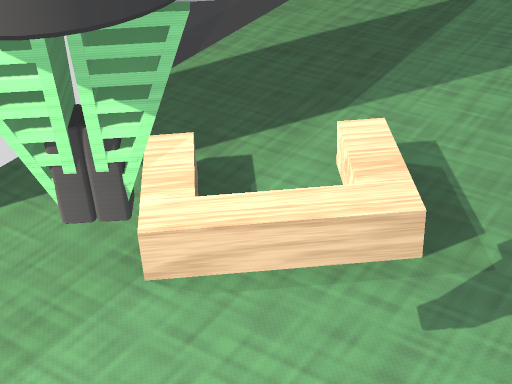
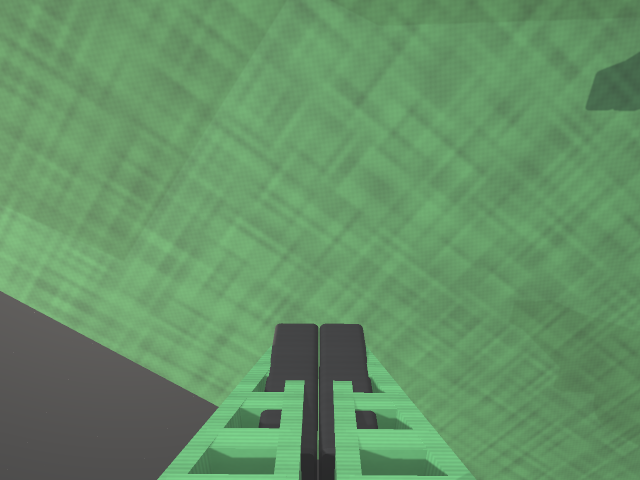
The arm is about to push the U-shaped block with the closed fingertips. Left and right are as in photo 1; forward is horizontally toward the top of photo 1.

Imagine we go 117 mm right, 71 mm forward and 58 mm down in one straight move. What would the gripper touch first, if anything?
Nothing
